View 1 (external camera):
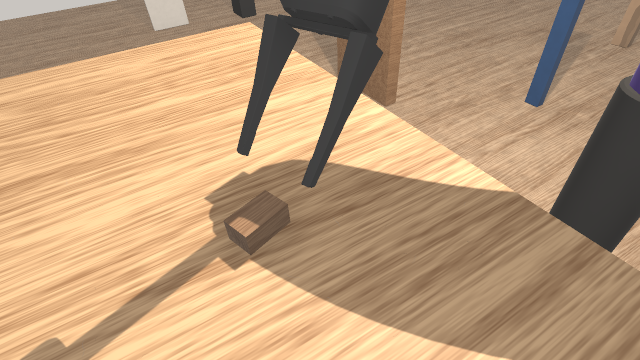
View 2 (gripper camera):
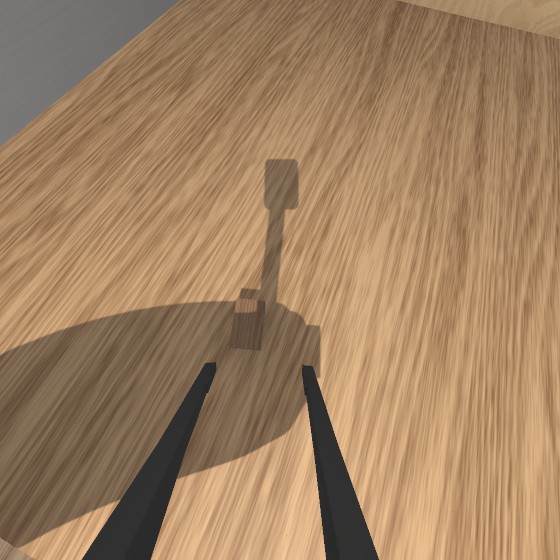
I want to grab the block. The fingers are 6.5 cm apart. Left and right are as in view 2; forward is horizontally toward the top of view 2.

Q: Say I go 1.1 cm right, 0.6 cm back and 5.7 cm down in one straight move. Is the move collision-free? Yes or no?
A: No
